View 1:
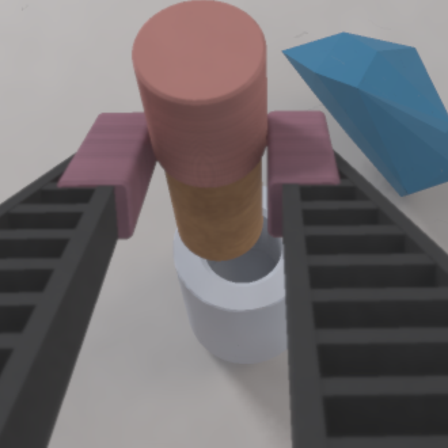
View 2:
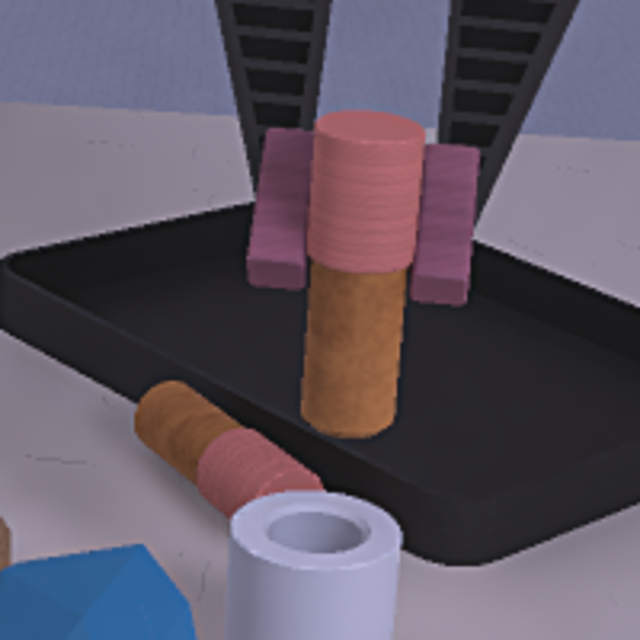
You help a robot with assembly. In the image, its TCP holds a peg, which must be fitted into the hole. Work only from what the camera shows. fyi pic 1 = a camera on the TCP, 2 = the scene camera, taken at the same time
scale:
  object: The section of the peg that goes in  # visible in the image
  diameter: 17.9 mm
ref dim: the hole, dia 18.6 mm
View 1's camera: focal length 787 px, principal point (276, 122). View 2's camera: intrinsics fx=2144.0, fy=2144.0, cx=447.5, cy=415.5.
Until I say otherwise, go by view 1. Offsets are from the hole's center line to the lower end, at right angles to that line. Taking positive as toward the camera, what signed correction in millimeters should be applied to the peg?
-4.7 mm
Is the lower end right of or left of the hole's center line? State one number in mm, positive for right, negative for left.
-4.5
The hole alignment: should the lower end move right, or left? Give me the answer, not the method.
Right
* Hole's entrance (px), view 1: (243, 243)
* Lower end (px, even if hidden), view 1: (220, 225)
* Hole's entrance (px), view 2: (316, 527)
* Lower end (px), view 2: (346, 423)
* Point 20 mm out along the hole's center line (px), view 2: (323, 433)
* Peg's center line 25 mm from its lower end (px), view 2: (356, 301)
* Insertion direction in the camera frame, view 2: [-0.09, 0.91, 0.40]
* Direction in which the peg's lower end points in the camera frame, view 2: [-0.09, 0.91, 0.40]
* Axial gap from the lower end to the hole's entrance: 20.3 mm
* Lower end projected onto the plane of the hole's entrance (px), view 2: (339, 517)
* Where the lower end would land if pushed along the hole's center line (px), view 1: (225, 264)
